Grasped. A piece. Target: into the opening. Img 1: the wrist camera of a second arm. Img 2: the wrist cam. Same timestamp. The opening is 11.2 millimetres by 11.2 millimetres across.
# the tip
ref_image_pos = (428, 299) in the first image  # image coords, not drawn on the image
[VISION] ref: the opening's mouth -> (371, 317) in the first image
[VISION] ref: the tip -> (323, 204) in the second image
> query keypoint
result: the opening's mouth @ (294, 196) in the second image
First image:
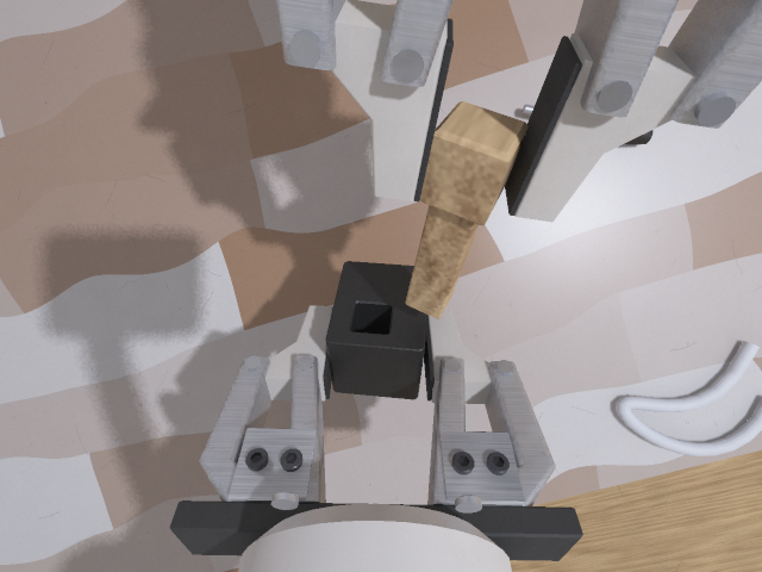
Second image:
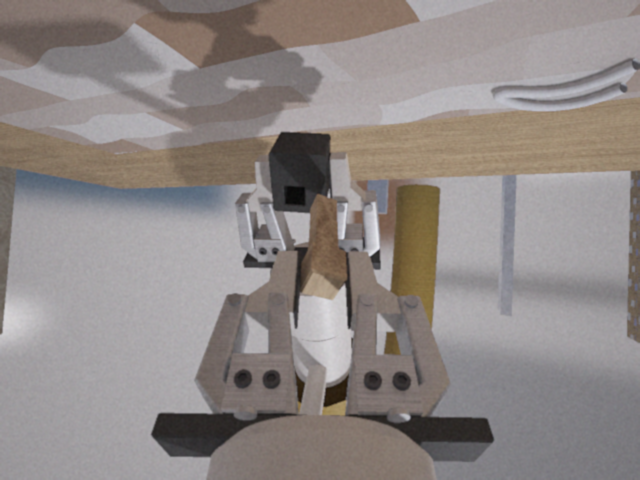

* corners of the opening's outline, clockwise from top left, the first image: (355, 301), (392, 304), (389, 333), (350, 330)
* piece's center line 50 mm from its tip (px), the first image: (479, 137)
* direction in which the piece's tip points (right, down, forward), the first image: [-0.10, 0.64, 0.76]
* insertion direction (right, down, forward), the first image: [0.00, 0.70, 0.71]
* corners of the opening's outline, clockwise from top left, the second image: (283, 186), (304, 187), (305, 205), (284, 204)
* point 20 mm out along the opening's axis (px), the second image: (287, 217)
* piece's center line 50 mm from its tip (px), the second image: (322, 282)
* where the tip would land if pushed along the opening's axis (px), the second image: (325, 196)
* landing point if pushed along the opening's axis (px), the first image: (426, 318)
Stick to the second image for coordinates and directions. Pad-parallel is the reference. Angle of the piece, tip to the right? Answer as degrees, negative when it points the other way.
0
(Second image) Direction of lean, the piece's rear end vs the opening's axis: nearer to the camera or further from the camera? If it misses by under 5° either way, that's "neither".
neither
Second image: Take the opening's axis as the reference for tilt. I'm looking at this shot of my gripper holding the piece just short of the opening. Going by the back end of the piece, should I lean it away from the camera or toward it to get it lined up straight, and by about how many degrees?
Toward the camera, 3°
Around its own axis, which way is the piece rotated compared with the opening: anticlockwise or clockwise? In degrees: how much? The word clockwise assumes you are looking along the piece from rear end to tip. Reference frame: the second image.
clockwise, 21°
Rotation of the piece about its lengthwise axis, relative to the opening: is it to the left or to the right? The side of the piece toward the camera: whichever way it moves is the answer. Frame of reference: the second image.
right
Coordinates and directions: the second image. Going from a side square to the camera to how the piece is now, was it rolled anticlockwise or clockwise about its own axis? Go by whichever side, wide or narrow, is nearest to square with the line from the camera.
clockwise
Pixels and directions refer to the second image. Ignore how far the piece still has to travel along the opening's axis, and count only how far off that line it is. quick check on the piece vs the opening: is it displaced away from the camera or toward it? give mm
toward the camera, 4.9 mm
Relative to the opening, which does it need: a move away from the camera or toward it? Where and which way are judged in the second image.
away
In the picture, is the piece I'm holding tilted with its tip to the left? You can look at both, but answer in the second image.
Yes
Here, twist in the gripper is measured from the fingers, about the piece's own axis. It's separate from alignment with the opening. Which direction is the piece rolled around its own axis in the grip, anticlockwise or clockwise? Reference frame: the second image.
clockwise
